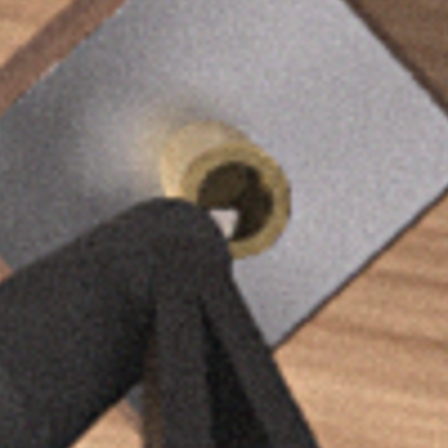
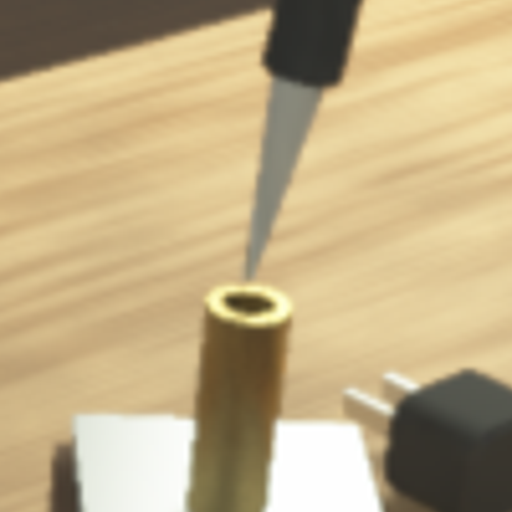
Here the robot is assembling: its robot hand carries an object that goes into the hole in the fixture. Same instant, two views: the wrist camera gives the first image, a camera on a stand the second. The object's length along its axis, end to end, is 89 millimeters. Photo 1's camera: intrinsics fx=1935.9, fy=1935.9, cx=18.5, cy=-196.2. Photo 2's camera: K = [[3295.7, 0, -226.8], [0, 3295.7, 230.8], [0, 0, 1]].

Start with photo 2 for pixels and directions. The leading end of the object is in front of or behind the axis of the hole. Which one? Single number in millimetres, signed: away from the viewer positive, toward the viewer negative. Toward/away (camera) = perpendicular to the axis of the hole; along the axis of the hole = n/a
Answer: 1

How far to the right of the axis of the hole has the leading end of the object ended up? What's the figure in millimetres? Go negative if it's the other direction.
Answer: -1

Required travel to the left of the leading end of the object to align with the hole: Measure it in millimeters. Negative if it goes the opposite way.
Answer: -1

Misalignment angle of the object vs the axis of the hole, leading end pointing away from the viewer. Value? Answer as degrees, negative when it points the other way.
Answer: -14
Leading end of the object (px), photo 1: (229, 217)
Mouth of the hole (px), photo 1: (235, 201)
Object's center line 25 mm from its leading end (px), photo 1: (178, 254)
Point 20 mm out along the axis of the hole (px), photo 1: (255, 227)
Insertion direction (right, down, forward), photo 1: [0.02, 0.08, 1.00]
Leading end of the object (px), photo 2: (247, 280)
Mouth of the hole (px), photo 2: (249, 303)
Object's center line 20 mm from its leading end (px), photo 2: (283, 139)
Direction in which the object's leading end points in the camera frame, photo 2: [-0.21, 0.95, 0.22]
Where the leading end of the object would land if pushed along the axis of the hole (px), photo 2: (245, 298)
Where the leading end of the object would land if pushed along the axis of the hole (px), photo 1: (226, 213)
